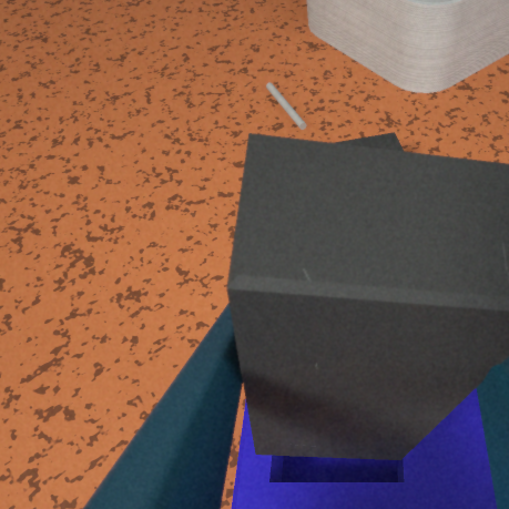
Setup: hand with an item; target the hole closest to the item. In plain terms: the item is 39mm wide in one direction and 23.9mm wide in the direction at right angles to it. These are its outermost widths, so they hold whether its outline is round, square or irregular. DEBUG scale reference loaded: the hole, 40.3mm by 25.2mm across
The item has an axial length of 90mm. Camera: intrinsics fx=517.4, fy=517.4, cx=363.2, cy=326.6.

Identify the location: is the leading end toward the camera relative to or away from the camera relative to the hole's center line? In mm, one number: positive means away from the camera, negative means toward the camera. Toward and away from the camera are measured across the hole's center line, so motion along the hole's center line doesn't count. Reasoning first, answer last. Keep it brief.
Leading end at [330, 415], hole at [337, 441]
Gap along the axis ≈ 19.9 mm
Pushed straight in, it lands at [333, 441]
Its miss has a component of 1.0 px away from the camera
Scale that way ≈ 3.06 px/mm
Offset = 1.0 / 3.06 = 0.3 mm
So: 0.3
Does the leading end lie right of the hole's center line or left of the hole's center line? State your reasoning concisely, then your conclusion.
Leading end at [330, 415], hole at [337, 441]
Gap along the axis ≈ 19.9 mm
Pushed straight in, it lands at [333, 441]
Its miss has a component of 4.2 px left
Scale that way ≈ 3.21 px/mm
Offset = 4.2 / 3.21 = 1.3 mm
So: Left
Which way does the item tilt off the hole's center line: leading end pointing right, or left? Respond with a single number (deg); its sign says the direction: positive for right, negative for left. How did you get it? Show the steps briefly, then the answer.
Leading end at [330, 415]
50 mm back along its center line: [354, 343]
If it were straight, that would be at [319, 313]
The difference has a component of 31.3 px right
At about 5.08 px/mm, that's 31.3 / 5.08 = 6.2 mm
Its top leans asin(6.2 / 50) = 7° that way, so its leading end points left
So: -7
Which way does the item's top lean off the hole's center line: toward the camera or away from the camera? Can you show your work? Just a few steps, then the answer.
Leading end at [330, 415]
50 mm back along its center line: [354, 343]
If it were straight, that would be at [319, 313]
The difference has a component of 30.2 px toward the camera
At about 4.24 px/mm, that's 30.2 / 4.24 = 7.1 mm
Its top leans asin(7.1 / 50) = 8° that way, so its leading end points away from the camera
So: Toward
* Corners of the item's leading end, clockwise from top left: [268, 375], [394, 382], [395, 456], [260, 451]
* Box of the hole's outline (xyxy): [269, 404, 404, 482]
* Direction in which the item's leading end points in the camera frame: [-0.15, 0.43, 0.89]
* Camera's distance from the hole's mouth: 16.6 cm
